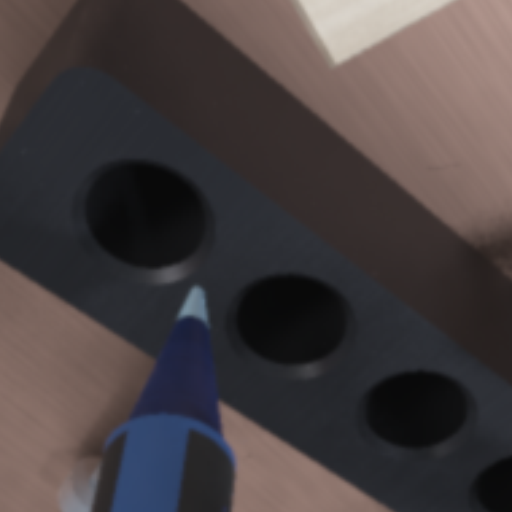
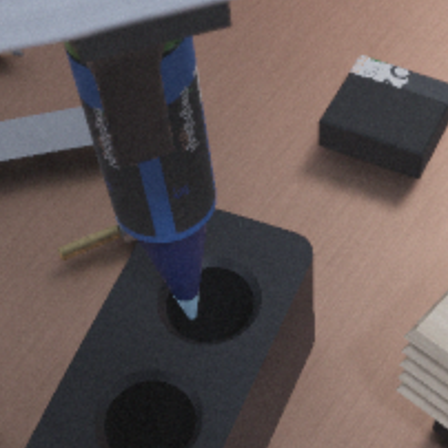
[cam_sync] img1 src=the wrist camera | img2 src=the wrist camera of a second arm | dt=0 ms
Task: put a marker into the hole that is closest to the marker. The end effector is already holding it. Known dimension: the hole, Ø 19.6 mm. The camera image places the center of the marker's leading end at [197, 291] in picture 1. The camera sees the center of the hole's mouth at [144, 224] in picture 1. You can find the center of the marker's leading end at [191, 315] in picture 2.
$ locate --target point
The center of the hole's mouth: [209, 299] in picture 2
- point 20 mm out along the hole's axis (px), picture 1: [126, 297]
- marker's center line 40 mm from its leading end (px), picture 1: [169, 469]
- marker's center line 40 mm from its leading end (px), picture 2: [164, 196]
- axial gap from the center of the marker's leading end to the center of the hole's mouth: 10.7 mm
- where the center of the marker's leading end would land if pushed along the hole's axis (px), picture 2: [197, 340]
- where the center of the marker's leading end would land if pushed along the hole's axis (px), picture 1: [203, 253]

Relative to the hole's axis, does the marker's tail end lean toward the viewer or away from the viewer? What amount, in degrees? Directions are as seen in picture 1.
0°

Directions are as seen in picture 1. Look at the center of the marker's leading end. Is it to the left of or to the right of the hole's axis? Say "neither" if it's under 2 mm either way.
right

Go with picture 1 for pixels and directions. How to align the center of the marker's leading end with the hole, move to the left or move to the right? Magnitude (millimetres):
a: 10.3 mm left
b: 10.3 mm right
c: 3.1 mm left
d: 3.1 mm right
a

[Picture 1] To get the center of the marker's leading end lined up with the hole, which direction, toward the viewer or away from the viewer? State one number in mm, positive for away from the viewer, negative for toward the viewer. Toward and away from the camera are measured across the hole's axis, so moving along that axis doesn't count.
-2.8

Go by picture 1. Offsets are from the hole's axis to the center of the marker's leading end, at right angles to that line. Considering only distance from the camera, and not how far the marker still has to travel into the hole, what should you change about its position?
Move it closer to the camera
